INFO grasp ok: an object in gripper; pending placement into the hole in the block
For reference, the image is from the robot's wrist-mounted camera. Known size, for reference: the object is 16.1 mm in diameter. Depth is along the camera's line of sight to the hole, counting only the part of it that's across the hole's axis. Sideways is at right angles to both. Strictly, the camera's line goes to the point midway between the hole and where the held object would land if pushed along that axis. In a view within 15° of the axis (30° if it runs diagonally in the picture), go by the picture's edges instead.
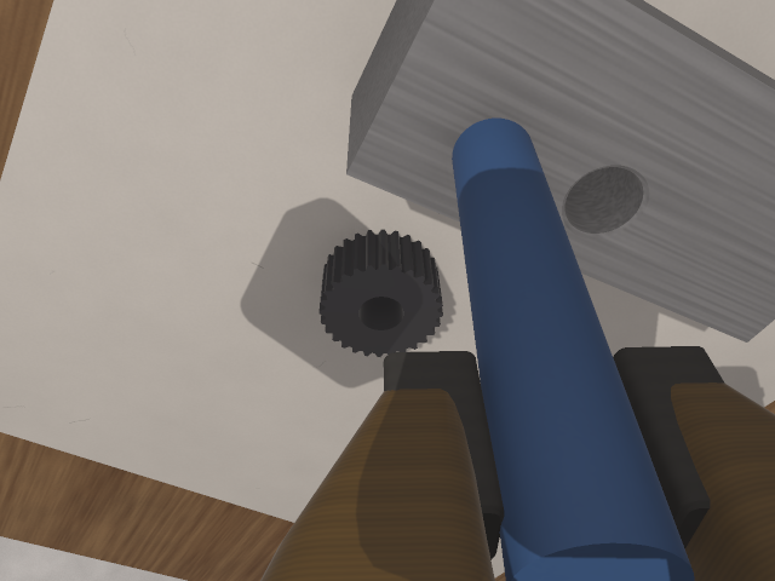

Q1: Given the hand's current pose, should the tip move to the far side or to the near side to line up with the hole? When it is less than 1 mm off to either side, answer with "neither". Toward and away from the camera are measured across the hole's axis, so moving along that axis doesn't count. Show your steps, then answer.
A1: Tip at [492, 156], hole at [605, 203]
Gap along the axis ≈ 3.4 mm
Pushed straight in, it lands at [489, 148]
Its miss has a component of 99.8 px to the near side
Scale that way ≈ 3.99 px/mm
Offset = 99.8 / 3.99 = 25.0 mm
So: Far side
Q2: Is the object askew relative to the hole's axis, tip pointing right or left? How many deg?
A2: 2 degrees right
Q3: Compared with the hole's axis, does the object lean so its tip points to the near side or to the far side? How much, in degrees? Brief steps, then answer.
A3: Tip at [492, 156]
50 mm back along its center line: [534, 327]
If it were straight, that would be at [551, 329]
The difference has a component of 7.4 px to the near side
At about 5.4 px/mm, that's 7.4 / 5.4 = 1.4 mm
Its rear end leans asin(1.4 / 50) = 2° that way, so its tip points to the far side
So: 2 degrees to the far side
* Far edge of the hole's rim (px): [616, 231]
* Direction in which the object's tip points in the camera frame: [0.02, -0.62, 0.79]
